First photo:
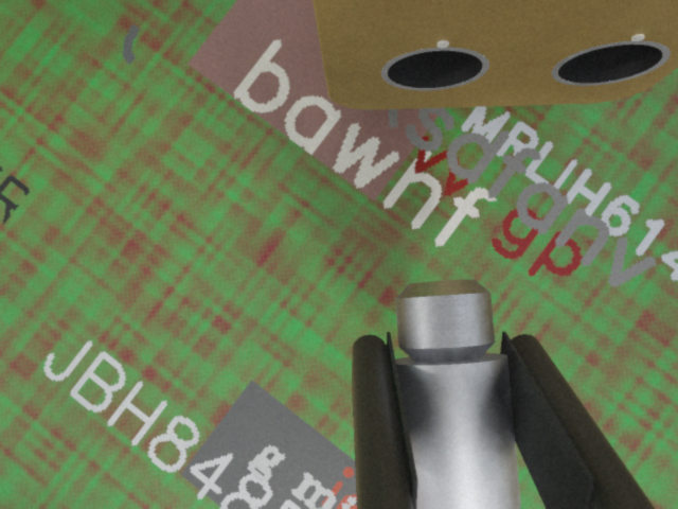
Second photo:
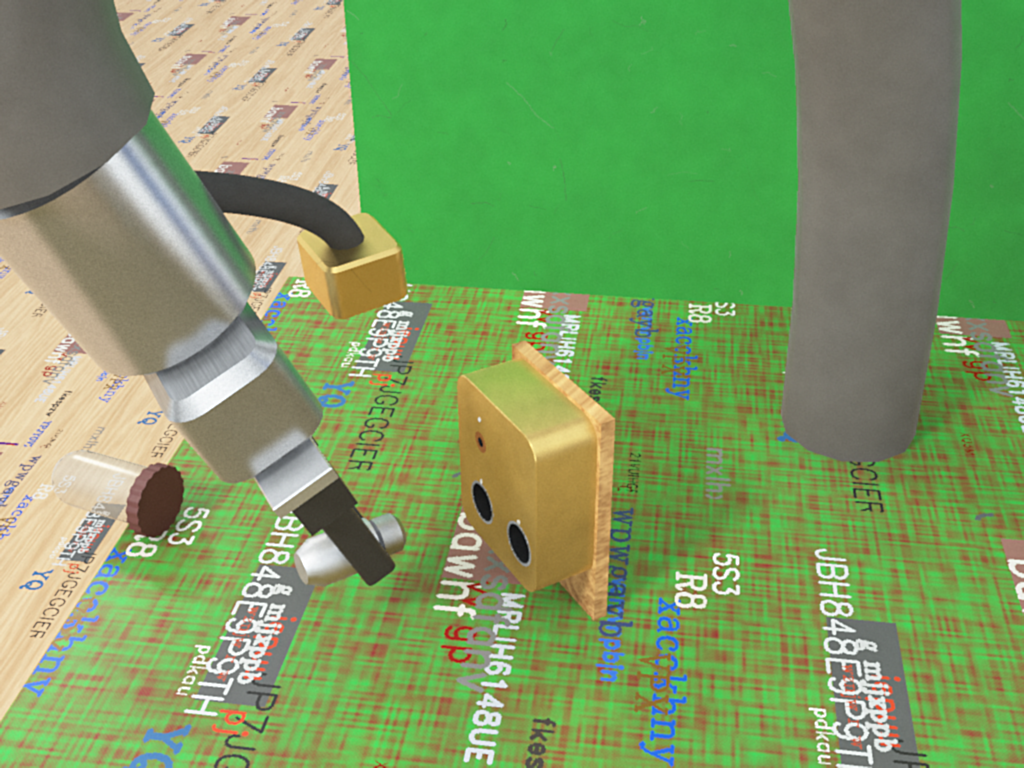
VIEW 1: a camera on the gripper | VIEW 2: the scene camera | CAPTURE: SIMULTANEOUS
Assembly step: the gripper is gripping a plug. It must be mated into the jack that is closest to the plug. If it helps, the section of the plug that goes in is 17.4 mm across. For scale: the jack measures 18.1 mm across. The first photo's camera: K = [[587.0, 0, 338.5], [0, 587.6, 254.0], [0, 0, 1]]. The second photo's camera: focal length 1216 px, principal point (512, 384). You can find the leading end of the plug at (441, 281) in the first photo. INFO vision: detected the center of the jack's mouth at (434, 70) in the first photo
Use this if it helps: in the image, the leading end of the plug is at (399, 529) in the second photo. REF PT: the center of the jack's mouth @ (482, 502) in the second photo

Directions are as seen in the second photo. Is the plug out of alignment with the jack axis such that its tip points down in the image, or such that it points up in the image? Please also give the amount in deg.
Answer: Up, 2°

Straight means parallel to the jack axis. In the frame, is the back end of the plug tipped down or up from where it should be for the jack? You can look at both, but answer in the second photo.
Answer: down

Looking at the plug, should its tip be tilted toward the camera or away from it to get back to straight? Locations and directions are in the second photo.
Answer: toward

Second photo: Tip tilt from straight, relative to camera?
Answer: 2° away from the camera.
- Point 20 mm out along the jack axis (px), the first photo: (437, 173)
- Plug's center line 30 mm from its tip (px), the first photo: (454, 448)
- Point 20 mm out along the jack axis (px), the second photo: (442, 516)
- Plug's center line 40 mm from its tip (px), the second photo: (315, 563)
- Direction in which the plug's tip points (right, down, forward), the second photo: [0.84, -0.30, 0.45]
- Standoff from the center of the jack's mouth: 40.6 mm
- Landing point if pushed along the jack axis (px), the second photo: (482, 500)
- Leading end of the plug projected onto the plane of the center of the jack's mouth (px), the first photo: (434, 68)

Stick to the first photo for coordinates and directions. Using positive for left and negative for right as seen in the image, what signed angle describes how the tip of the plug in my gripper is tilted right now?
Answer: 3°

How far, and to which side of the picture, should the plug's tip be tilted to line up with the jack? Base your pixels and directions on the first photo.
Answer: 3° to the right
